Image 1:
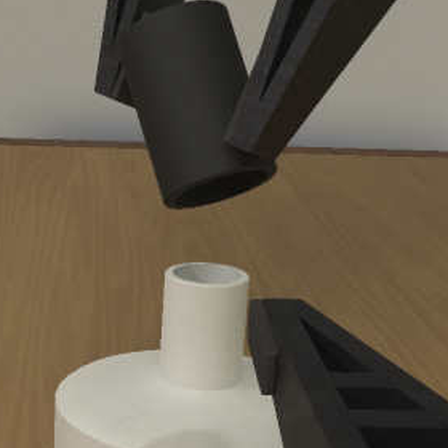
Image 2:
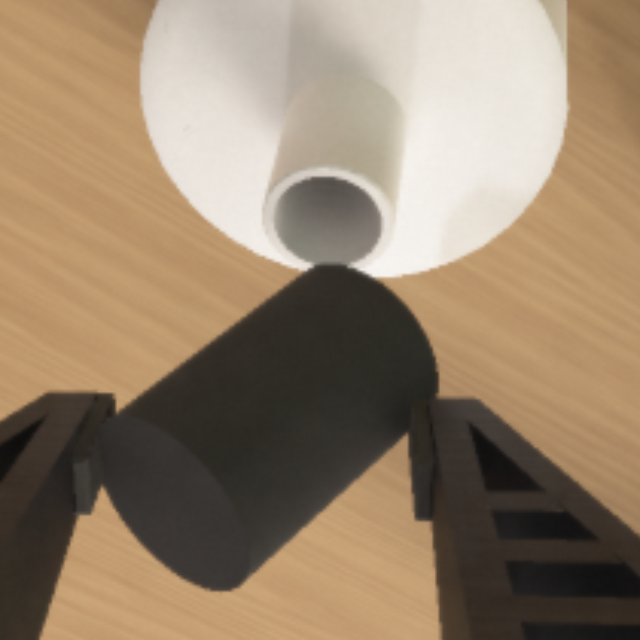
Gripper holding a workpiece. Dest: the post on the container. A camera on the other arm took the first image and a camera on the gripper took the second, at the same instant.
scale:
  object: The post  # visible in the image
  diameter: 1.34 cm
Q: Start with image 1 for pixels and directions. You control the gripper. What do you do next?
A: Tilt the workpiece's back end 21 deg right and 25 deg closer to the camera, pivoting on its leading end. Shift the workpiece 0.11 cm left and 0.57 cm farther from the camera. Then push it straight on.
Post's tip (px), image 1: (207, 273)
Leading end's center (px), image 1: (220, 188)
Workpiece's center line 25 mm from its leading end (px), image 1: (174, 36)
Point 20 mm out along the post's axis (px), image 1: (216, 148)
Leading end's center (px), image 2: (363, 345)
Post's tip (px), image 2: (327, 222)
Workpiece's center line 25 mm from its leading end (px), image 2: (179, 497)
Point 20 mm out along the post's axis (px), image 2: (302, 353)
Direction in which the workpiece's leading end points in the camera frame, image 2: [0.63, -0.54, 0.56]
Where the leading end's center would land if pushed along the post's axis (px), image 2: (377, 250)
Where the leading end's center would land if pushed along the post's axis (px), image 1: (213, 284)
